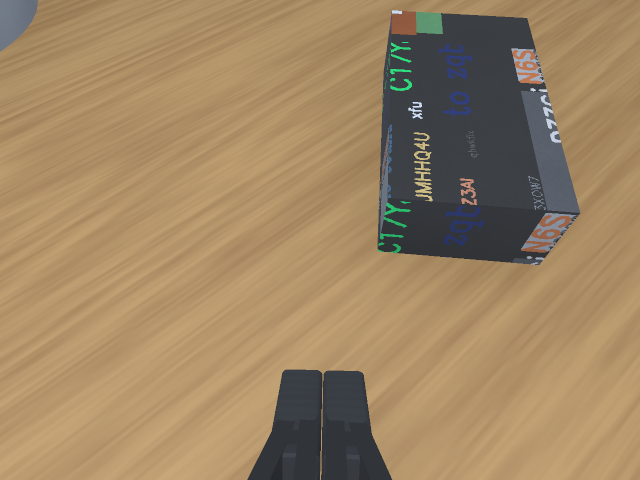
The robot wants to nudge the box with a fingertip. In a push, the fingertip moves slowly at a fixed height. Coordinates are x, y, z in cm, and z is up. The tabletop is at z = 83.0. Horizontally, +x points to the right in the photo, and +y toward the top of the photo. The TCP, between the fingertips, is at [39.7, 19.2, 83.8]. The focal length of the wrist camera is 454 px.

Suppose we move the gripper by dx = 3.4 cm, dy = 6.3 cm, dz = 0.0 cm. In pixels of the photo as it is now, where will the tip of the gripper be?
[430, 182]

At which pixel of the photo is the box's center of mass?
[458, 125]

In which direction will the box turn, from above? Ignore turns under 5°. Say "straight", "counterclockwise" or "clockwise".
straight
